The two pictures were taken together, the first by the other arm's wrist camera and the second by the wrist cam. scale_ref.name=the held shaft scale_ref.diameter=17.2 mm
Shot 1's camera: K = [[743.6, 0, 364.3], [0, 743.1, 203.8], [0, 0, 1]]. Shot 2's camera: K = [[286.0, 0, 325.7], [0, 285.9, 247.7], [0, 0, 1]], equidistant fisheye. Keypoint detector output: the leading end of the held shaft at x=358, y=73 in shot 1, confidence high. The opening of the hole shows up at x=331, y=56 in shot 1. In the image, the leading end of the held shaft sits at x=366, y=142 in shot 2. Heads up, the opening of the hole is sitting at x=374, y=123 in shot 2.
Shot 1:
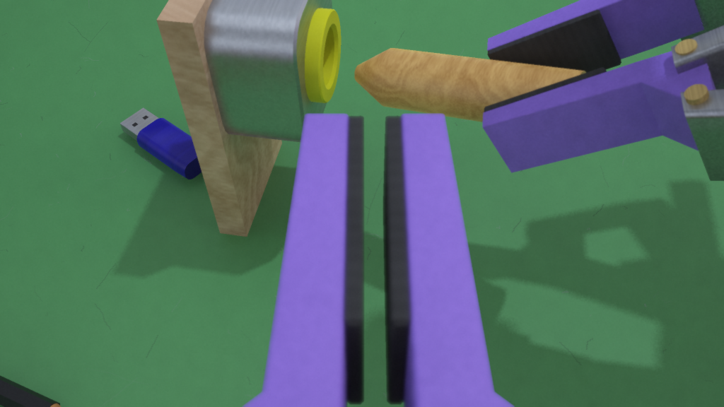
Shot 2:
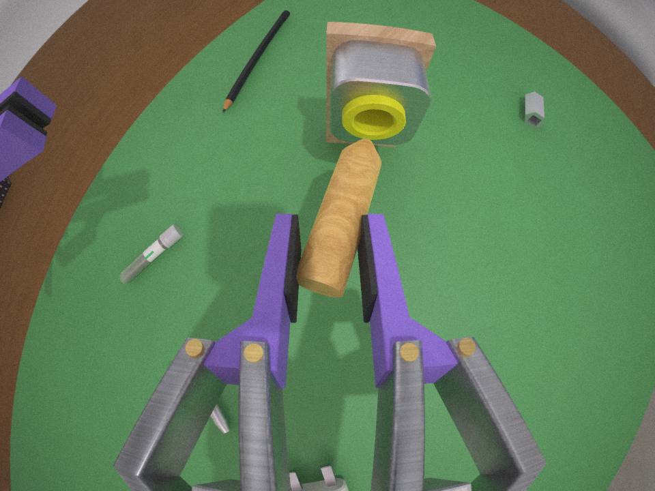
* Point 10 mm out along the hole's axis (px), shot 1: x=363, y=59
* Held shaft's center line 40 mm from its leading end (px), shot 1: x=484, y=90
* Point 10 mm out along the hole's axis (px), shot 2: x=374, y=141
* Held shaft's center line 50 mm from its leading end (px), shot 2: x=332, y=245
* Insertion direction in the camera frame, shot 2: [0.05, -0.98, 0.20]
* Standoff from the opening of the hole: 9.0 mm
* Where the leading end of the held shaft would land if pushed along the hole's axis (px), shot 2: x=366, y=126
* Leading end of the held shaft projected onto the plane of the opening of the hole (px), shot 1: x=329, y=70
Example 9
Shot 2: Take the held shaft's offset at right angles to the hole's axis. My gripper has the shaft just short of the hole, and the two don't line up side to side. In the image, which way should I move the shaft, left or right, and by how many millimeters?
Right, 3.4 mm
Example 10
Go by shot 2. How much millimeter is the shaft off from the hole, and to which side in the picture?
3.4 mm to the left
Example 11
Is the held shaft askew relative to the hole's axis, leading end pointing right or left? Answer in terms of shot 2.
Right
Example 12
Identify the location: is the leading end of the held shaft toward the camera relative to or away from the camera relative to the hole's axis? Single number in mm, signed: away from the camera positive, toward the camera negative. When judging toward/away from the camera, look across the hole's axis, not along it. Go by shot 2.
+2.2
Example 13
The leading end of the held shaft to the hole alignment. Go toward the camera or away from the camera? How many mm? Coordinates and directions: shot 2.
Toward, 2.2 mm
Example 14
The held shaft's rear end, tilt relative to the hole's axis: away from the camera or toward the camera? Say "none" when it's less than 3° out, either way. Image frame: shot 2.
Toward
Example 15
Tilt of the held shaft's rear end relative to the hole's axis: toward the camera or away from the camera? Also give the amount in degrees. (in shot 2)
Toward, 12°
